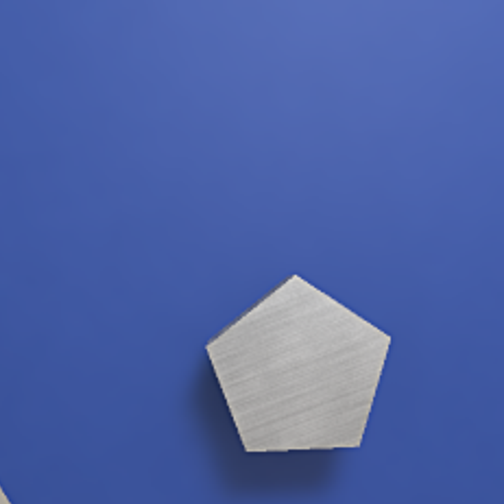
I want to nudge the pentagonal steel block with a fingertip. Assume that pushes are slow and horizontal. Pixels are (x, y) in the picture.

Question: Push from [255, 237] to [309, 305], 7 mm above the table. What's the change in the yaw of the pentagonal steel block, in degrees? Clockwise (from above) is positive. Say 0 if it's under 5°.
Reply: 31
